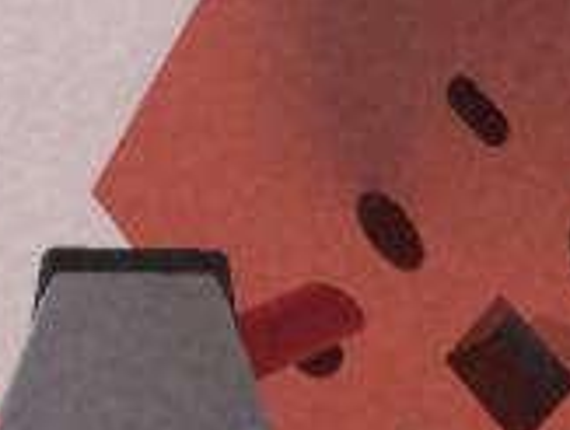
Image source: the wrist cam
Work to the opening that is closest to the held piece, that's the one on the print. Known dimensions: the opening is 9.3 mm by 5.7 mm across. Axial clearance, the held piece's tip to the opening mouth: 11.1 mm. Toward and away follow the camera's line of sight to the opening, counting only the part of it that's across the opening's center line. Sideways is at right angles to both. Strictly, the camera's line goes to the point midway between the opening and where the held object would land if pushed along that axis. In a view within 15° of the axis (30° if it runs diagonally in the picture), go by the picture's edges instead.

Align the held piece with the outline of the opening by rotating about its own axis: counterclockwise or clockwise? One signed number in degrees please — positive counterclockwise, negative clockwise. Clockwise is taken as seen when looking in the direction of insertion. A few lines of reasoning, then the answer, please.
Across its leading end, its midline runs from (330, 331) to (333, 285)
Matched to the opening, that would run from (321, 323) to (342, 293)
So it's rolled about 33° counterclockwise
So: -33
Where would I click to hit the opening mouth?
(389, 231)
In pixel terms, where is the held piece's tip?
(331, 308)
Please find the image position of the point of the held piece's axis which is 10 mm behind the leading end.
(259, 340)
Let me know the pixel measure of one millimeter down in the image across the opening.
10.4
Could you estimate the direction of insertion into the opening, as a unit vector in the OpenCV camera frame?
[0.72, -0.12, 0.69]
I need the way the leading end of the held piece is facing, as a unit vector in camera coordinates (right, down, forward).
[0.72, -0.12, 0.69]
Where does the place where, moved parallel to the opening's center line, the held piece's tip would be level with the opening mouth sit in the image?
(405, 276)
